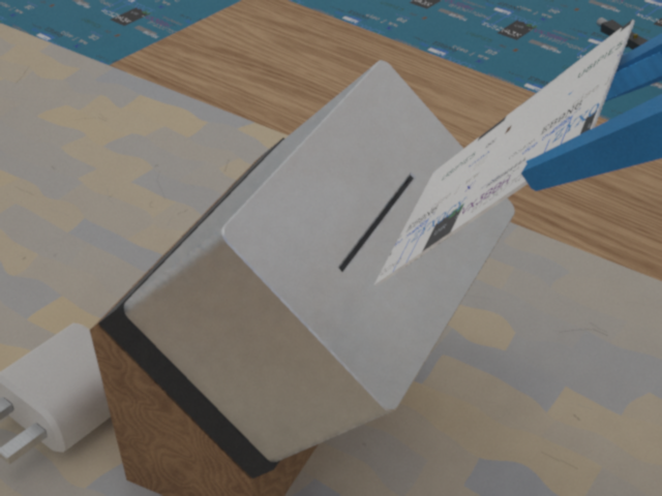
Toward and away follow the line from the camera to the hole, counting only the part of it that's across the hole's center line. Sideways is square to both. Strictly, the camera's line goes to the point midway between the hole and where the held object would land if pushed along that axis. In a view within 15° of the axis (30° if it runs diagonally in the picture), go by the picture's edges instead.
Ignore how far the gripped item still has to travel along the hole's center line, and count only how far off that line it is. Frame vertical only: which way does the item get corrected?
Toward the top
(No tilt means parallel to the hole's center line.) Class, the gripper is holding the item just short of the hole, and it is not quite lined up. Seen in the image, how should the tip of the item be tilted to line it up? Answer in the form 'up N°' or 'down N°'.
up 3°
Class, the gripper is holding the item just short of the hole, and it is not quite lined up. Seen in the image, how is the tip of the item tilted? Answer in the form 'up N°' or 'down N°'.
down 3°
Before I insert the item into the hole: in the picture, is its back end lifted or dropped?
Lifted
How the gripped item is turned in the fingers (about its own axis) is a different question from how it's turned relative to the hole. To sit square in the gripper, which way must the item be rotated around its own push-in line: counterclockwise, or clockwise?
It must be rotated clockwise, by 7 degrees.
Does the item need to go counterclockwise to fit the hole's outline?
No
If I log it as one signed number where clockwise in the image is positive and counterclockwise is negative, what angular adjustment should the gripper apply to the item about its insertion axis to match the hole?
6°
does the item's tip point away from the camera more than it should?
yes
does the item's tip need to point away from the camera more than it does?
no
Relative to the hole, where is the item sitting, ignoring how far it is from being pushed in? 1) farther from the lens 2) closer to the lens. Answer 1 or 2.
2
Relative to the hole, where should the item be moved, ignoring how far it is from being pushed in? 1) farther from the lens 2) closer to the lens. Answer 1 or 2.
1
